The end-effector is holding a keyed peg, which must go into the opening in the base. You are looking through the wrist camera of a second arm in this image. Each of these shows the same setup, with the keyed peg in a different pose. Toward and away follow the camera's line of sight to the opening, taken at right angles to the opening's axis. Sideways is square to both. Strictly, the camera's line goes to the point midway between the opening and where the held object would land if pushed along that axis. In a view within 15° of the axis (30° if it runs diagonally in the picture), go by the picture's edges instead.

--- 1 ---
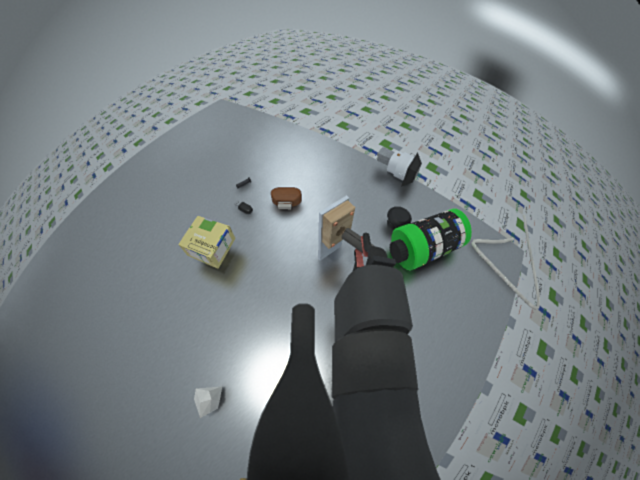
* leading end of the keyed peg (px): (344, 232)
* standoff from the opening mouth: 0.58 cm

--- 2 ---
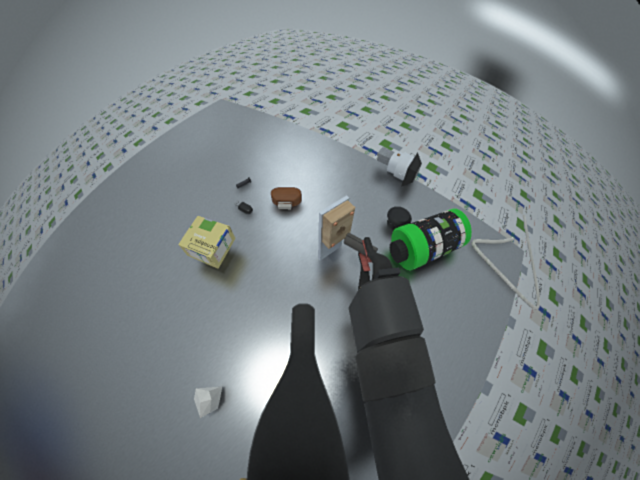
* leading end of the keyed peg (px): (346, 237)
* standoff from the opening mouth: 0.83 cm

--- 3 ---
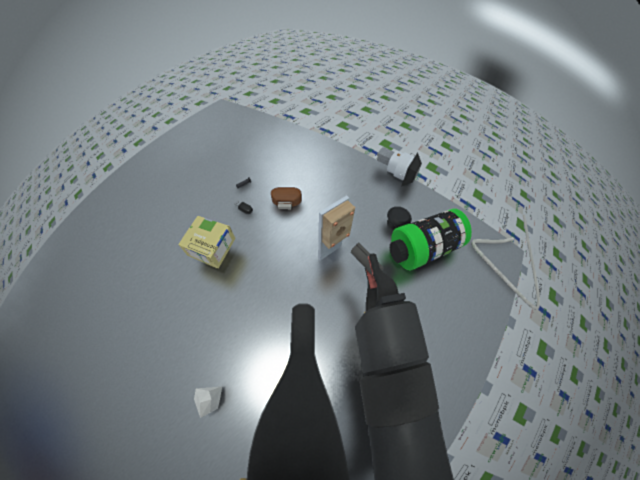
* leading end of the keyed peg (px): (355, 248)
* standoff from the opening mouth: 2.77 cm

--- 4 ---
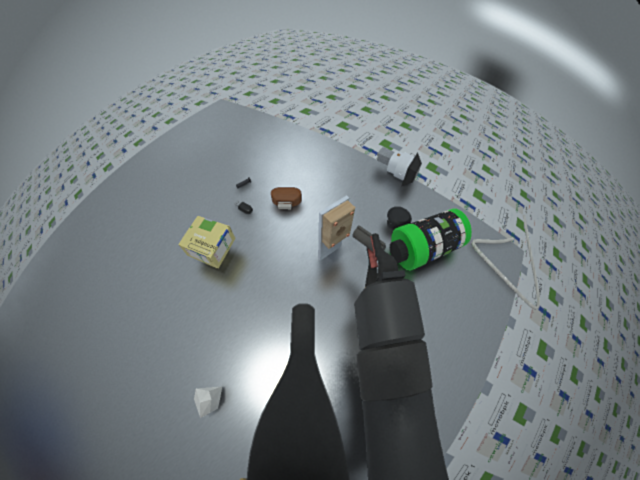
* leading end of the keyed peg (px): (356, 231)
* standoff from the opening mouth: 1.19 cm

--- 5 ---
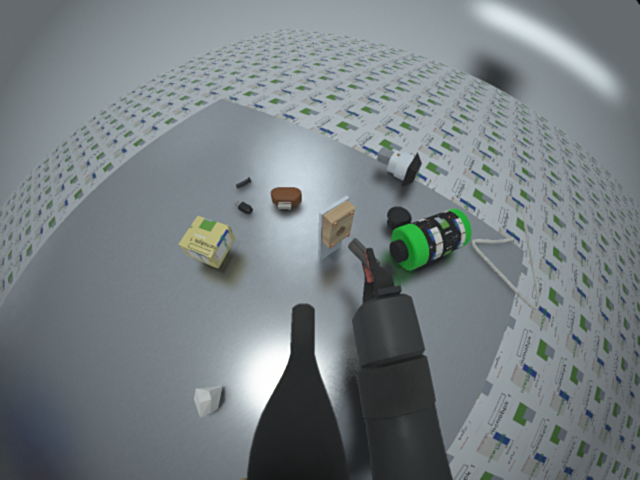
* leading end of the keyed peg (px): (352, 243)
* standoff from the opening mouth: 2.03 cm

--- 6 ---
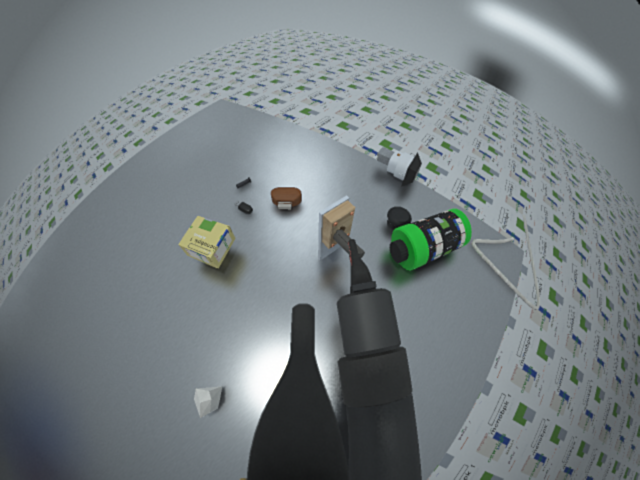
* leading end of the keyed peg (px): (337, 234)
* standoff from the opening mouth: 0.05 cm

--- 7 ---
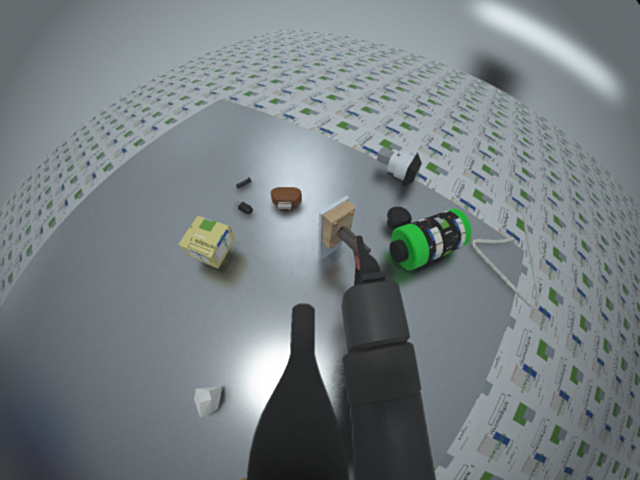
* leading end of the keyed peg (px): (342, 231)
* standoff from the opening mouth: 0.29 cm

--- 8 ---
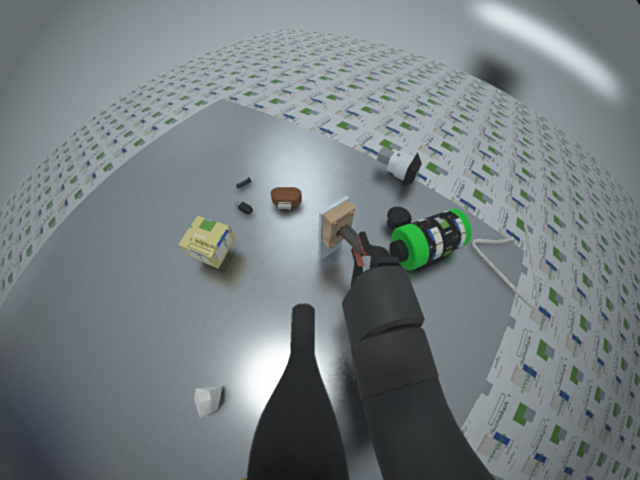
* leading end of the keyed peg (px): (343, 229)
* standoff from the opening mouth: 0.02 cm
